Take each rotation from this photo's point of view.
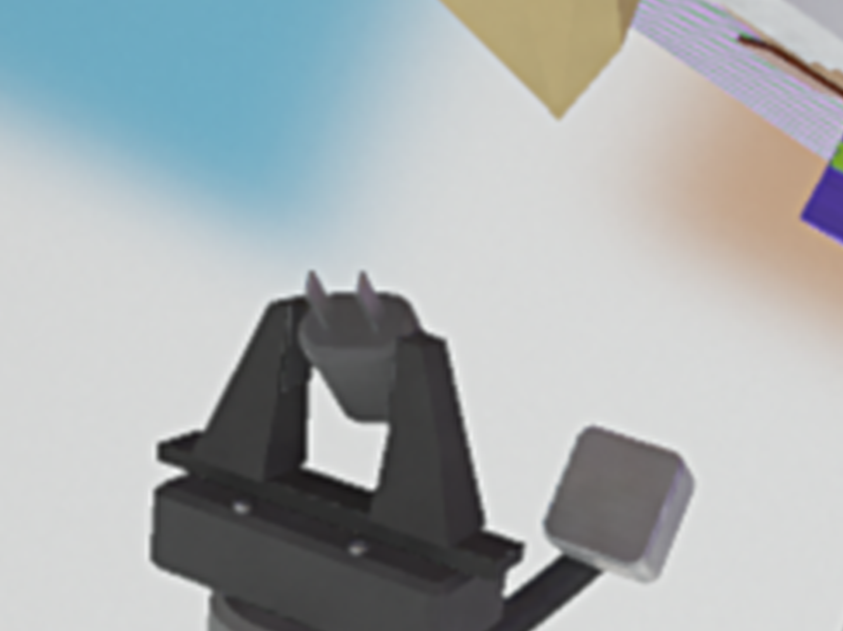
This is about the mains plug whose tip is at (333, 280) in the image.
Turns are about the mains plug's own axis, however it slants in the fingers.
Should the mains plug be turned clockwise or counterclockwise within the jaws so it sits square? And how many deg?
clockwise, 16 deg
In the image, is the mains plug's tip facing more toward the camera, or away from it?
toward
